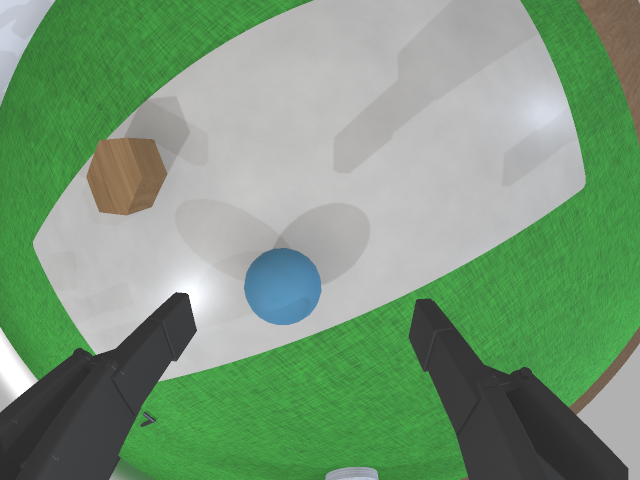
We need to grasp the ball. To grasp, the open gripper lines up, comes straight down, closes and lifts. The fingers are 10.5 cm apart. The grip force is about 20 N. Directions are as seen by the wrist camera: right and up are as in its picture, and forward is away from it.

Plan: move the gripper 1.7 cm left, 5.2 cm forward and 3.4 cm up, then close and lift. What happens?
A finger catches its edge, and pushes it aside.

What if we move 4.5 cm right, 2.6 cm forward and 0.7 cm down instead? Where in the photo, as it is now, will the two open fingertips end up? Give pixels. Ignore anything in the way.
(289, 317) and (464, 312)

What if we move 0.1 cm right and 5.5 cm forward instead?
(231, 292) and (386, 295)

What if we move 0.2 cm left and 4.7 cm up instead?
(186, 216) and (409, 218)

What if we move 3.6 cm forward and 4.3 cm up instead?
(217, 227) and (393, 229)
